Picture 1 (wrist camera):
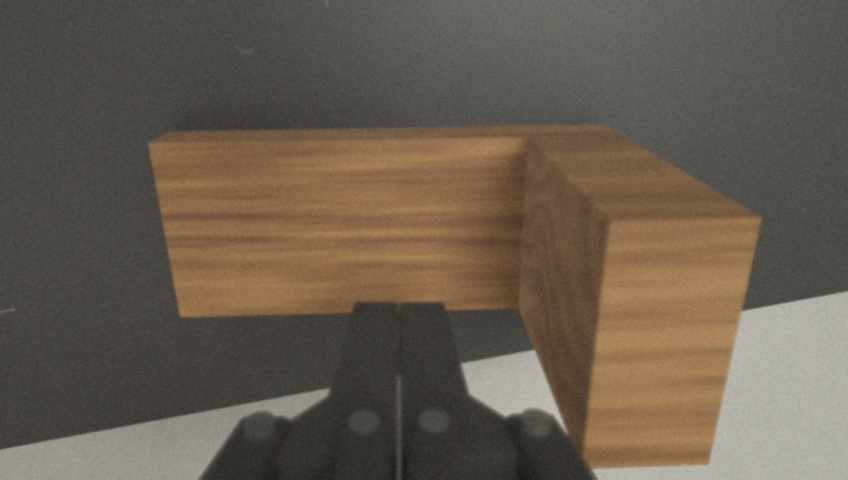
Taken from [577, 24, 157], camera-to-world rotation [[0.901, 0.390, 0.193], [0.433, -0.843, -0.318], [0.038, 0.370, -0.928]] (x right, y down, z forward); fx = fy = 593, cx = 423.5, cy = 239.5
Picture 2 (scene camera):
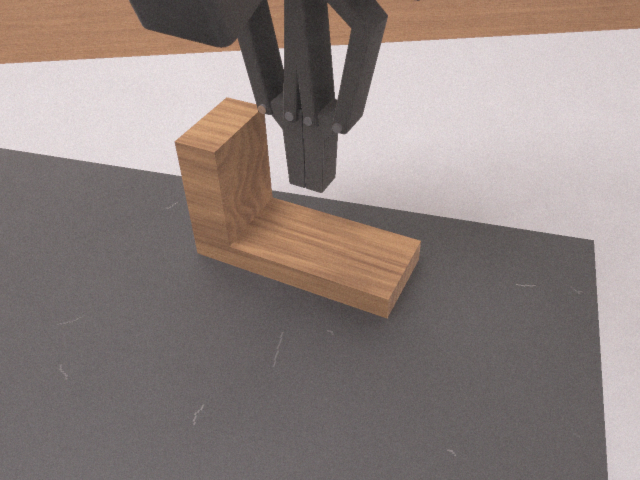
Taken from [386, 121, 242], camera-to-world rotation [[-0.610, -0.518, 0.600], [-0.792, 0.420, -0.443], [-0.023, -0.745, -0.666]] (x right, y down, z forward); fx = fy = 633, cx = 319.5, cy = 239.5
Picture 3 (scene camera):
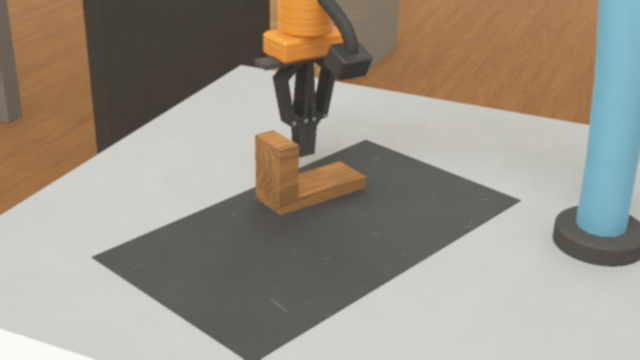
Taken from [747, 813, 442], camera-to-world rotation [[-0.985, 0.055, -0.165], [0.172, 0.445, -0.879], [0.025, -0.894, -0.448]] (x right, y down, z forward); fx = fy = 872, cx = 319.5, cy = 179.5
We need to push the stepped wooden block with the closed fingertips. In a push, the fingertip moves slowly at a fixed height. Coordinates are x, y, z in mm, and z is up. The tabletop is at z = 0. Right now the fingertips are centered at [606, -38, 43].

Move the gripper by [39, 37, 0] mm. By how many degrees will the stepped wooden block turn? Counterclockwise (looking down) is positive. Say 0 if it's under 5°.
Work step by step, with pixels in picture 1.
The push goes from [399, 334] to [637, 264].
In picture 1, it goes mostly right.
The center of mass is at [479, 243]. Projected to the push's height, it's at [490, 276].
The push's line passes below the center of mass.
Pushing right, below the center of mass, turns it counterclockwise.
Answer: 9

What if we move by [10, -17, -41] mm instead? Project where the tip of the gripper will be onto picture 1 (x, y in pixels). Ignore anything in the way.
[403, 320]

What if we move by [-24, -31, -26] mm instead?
[269, 343]

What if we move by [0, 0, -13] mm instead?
[399, 306]

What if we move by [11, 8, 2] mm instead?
[461, 327]
